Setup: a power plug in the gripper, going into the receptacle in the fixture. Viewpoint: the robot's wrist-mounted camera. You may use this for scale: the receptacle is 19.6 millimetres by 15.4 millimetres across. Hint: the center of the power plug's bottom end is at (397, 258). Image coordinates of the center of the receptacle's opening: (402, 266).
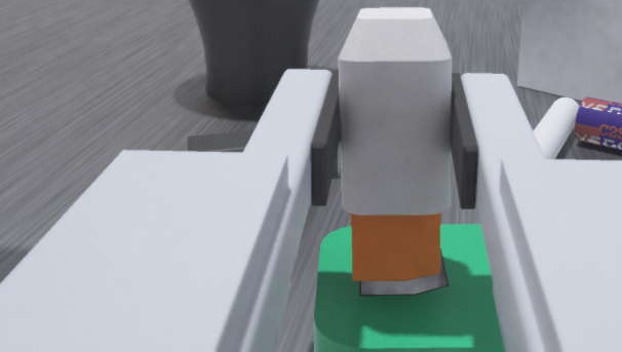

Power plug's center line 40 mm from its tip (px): (395, 36)
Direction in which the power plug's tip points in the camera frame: [0.01, 0.97, 0.23]
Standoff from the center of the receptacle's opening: 5.1 mm
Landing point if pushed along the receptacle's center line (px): (396, 283)
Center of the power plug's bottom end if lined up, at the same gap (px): (402, 242)
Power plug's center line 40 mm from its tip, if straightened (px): (402, 39)

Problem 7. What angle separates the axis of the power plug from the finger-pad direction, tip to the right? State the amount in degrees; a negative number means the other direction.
+2

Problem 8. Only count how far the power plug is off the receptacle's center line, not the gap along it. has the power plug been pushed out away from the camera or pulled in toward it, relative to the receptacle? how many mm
pulled in toward the camera, 6.0 mm

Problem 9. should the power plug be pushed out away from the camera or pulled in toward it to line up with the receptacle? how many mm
pushed out away from the camera, 6.0 mm

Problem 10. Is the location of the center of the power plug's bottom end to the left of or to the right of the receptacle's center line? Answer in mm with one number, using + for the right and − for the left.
-1.0

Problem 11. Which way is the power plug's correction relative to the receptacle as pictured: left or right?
Right

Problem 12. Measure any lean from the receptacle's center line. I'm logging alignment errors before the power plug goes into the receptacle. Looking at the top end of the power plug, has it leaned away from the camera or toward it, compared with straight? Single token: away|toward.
away

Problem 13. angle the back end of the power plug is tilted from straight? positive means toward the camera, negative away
-5°
